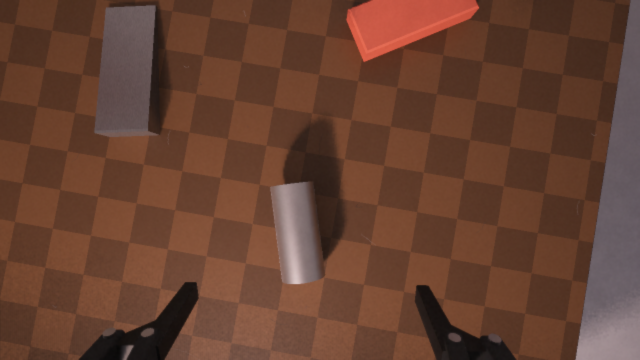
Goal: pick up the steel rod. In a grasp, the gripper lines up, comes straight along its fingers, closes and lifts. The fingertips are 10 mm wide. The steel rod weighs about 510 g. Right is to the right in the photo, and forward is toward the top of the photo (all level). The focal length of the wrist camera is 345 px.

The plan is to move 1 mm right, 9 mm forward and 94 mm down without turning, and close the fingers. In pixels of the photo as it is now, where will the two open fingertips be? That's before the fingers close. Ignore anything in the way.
(245, 242) and (385, 244)

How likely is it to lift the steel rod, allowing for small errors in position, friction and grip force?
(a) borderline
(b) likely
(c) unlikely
a

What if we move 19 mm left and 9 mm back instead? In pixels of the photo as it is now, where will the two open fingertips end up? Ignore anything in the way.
(159, 309) and (376, 312)

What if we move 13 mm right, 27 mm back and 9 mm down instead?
(227, 339) and (436, 342)

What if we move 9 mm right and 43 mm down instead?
(237, 270) and (411, 272)

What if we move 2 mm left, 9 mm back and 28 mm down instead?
(211, 291) and (398, 294)

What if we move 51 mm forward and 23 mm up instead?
(178, 187) and (428, 189)

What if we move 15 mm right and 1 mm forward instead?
(228, 289) and (447, 292)

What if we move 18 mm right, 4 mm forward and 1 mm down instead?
(235, 281) and (451, 284)

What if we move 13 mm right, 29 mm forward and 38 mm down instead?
(243, 224) and (420, 226)
